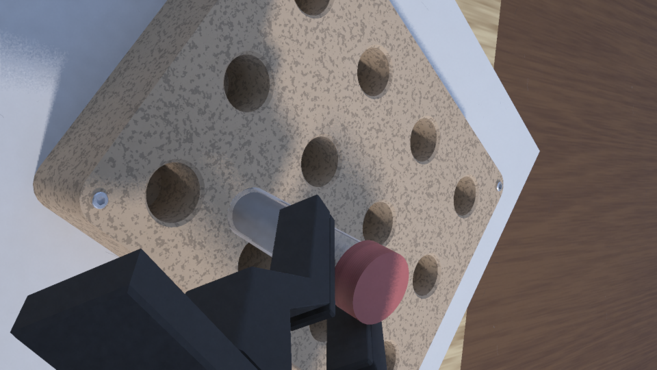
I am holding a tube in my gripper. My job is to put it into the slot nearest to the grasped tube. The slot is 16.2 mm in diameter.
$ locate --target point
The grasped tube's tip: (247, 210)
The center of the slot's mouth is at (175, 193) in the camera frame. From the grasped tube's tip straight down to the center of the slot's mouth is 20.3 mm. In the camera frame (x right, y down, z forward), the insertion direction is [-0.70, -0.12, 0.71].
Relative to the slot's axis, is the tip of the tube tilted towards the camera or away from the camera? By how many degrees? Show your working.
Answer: Tip at (247, 210)
30 mm back along its center line: (323, 254)
If it were straight, that would be at (331, 231)
The difference has a component of 0.5 px towards the camera
At about 3.2 px/mm, that's 0.5 / 3.2 = 0.2 mm
Its back end leans asin(0.2 / 30) = 0° that way
Answer: 0 degrees

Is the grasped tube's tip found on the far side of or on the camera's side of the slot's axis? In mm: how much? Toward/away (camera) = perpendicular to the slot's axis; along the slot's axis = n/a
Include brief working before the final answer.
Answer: Tip at (247, 210), slot at (175, 193)
Gap along the axis ≈ 20.3 mm
Pushed straight in, it lands at (201, 199)
Its miss has a component of 26.7 px away from the camera
Scale that way ≈ 3.19 px/mm
Offset = 26.7 / 3.19 = 8.4 mm
Answer: Far side, 8.4 mm

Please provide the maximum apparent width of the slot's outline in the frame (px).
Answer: 62 px

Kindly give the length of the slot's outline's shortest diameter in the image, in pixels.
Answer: 53 px

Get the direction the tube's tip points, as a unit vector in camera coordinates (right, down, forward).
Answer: [-0.64, -0.29, 0.71]

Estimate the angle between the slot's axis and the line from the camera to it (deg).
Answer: 32 degrees
